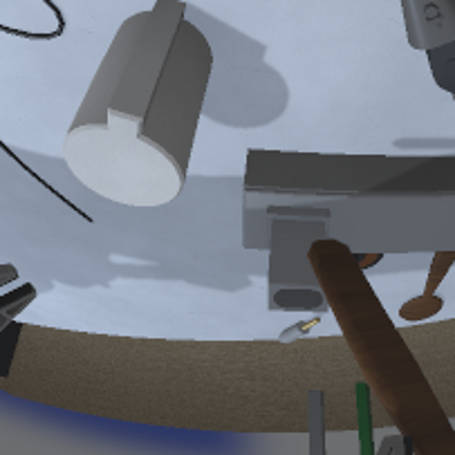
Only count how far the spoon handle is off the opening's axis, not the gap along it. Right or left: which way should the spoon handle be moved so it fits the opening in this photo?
left
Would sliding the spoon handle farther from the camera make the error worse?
No
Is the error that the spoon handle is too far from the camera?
No
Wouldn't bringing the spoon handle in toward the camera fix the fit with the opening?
No
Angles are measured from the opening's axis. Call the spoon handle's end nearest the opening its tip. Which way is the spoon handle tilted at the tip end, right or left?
Left
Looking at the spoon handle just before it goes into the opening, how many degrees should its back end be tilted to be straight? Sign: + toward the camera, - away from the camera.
+5°
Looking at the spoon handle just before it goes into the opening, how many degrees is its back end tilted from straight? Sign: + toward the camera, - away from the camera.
-5°
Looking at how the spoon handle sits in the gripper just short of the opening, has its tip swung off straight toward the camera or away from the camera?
Its tip has swung 5° toward the camera.
